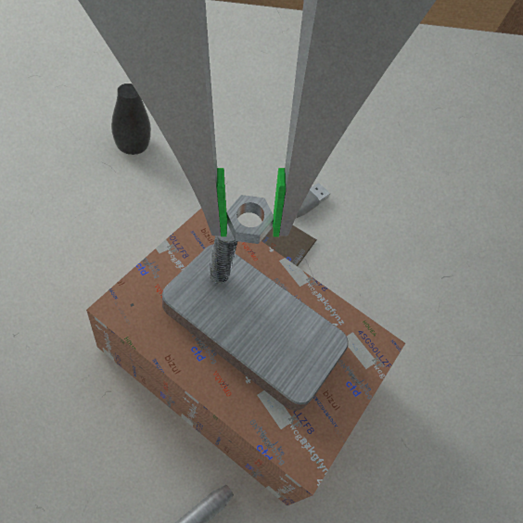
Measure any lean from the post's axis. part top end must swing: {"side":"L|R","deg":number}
{"side":"R","deg":3.7}

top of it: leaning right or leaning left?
left

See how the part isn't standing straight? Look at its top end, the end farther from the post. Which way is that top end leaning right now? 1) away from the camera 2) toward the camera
2

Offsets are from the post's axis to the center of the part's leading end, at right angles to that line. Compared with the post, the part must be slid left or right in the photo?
Left

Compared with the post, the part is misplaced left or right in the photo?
Right
